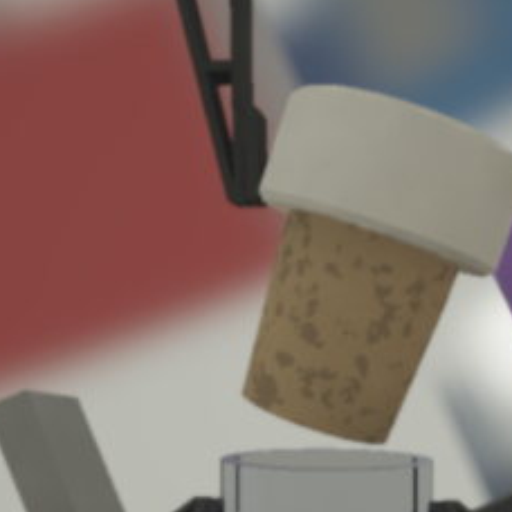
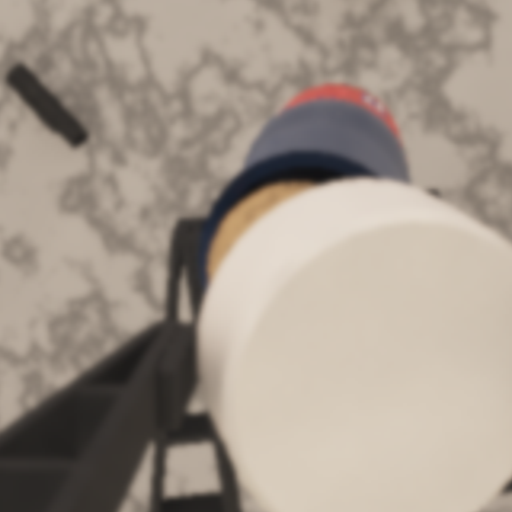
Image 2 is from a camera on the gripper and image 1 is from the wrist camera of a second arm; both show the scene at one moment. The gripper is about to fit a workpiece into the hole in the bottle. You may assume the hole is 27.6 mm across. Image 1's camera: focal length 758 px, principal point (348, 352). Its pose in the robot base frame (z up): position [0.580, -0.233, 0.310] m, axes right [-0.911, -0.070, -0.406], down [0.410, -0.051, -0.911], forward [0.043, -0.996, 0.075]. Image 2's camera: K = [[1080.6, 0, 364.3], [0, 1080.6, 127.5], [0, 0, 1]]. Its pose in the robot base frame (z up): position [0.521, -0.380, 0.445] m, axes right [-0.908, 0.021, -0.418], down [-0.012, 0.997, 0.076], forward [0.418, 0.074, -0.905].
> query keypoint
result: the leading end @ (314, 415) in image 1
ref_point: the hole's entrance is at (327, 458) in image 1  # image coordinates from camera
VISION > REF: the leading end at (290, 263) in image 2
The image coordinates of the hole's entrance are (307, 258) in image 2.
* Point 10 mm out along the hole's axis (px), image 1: (327, 392)
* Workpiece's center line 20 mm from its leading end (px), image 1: (356, 292)
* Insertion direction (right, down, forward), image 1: [-0.01, 1.00, -0.04]
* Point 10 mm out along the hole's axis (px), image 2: (303, 273)
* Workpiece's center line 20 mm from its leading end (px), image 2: (331, 309)
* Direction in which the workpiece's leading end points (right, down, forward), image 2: [-0.32, -0.17, 0.93]
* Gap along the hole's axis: 6 mm
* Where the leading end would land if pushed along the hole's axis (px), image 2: (293, 254)
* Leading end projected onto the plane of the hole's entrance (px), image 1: (314, 457)

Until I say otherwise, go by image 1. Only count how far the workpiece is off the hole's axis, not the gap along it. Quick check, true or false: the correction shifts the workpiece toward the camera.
True

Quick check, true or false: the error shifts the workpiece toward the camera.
False

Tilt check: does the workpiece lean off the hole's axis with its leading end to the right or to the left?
Left

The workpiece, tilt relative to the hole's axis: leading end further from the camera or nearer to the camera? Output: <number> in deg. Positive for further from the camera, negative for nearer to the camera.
+7

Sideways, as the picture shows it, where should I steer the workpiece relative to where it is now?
Further right

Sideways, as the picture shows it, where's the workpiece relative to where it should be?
Too far left

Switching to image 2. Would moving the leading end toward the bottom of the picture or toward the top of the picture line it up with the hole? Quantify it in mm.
Down, 1 mm

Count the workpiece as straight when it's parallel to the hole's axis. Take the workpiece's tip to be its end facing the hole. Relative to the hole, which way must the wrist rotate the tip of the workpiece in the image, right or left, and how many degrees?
Right, 19 degrees
